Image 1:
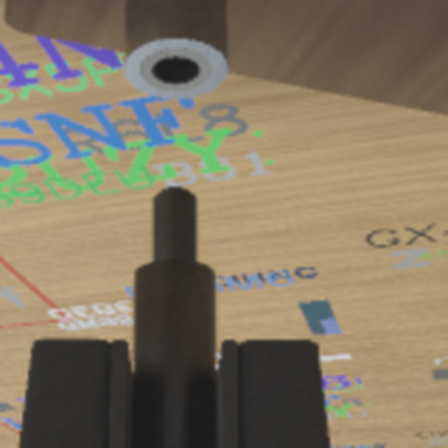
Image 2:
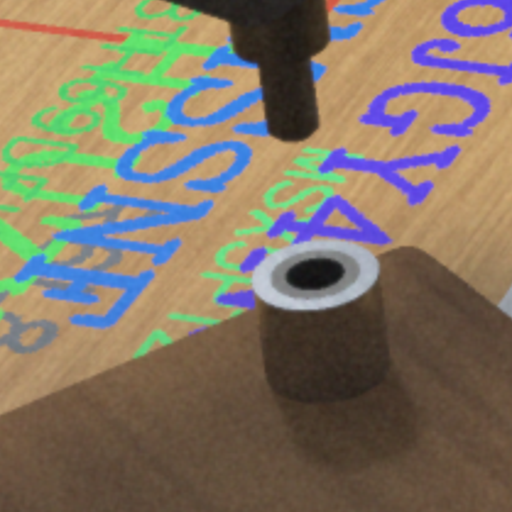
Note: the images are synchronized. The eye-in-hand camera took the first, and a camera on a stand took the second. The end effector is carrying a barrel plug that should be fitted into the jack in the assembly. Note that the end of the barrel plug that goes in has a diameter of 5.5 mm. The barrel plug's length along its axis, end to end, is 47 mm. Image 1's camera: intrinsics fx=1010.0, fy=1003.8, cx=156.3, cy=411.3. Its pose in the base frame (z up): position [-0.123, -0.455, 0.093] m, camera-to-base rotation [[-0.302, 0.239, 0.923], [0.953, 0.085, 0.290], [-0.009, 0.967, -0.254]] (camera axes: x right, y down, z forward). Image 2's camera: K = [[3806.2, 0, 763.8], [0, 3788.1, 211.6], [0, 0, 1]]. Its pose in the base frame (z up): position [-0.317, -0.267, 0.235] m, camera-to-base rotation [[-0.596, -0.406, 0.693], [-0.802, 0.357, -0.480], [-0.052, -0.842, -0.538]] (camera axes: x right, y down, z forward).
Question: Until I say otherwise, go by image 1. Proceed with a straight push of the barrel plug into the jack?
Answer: Yes. It's lined up and straight, so guide it straight in.
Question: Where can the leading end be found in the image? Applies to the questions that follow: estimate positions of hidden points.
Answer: (175, 193)
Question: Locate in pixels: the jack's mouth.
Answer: (175, 70)
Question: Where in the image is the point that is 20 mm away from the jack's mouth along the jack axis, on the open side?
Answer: (175, 211)
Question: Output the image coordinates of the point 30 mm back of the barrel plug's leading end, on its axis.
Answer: (174, 425)
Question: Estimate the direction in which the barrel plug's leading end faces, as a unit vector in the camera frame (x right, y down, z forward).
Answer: [0.01, -0.97, 0.25]
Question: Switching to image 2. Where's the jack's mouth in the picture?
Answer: (315, 274)
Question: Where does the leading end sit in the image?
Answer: (294, 133)
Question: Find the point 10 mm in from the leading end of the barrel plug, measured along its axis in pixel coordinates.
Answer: (282, 49)
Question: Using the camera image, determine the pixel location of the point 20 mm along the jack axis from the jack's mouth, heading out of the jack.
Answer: (292, 112)
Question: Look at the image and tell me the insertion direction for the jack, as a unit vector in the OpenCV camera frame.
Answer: [0.05, 0.84, 0.54]
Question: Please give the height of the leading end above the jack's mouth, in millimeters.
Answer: 17 mm
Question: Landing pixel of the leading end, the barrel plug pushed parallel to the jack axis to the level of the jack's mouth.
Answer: (314, 273)
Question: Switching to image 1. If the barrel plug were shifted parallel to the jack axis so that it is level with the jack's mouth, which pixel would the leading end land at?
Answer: (175, 71)
